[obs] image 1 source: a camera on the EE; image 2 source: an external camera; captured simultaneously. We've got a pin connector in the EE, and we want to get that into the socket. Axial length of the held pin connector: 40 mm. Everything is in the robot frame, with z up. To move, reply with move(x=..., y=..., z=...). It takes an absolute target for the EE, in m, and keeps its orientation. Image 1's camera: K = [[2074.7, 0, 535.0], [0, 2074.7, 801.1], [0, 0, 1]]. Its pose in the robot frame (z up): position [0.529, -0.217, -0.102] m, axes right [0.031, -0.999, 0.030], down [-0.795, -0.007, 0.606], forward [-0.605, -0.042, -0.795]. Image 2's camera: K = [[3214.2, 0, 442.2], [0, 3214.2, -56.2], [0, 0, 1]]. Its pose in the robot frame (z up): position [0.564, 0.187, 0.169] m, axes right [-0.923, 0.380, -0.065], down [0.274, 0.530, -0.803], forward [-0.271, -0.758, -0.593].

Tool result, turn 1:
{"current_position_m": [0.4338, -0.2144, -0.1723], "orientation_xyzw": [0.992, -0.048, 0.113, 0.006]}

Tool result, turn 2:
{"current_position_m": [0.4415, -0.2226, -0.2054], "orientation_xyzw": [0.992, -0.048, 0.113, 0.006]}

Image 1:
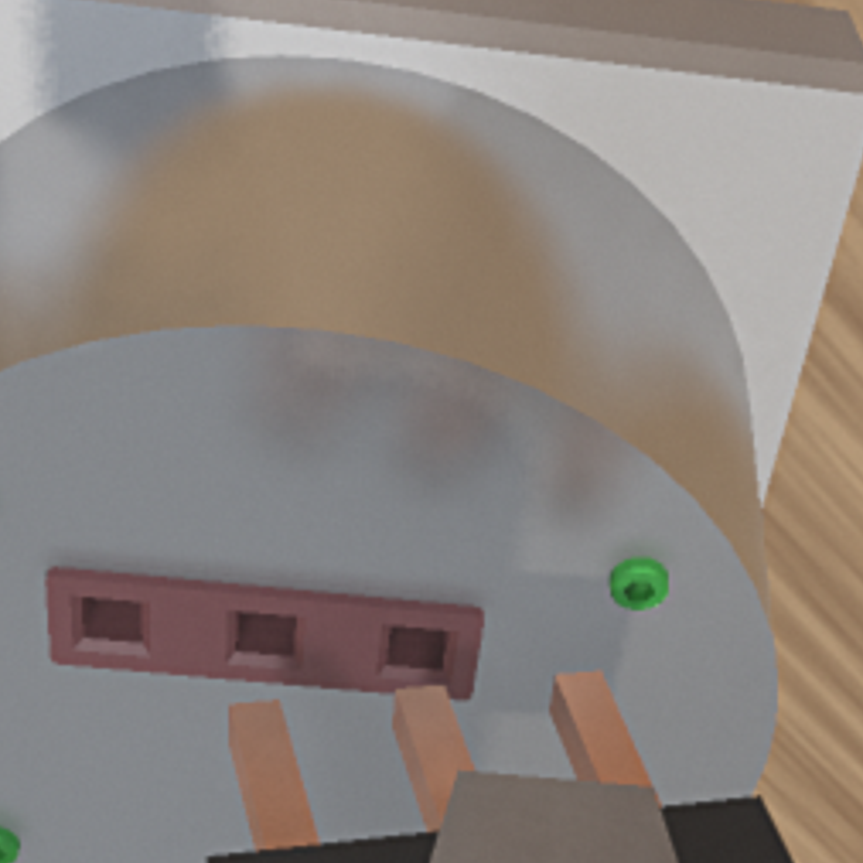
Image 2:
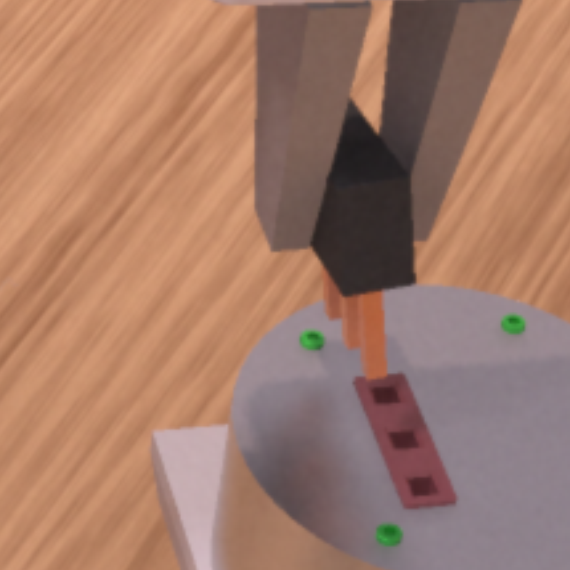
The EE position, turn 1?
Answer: [0.4338, -0.2144, -0.1723]

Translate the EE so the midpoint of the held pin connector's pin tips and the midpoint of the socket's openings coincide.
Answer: move(x=0.4380, y=-0.2104, z=-0.2192)
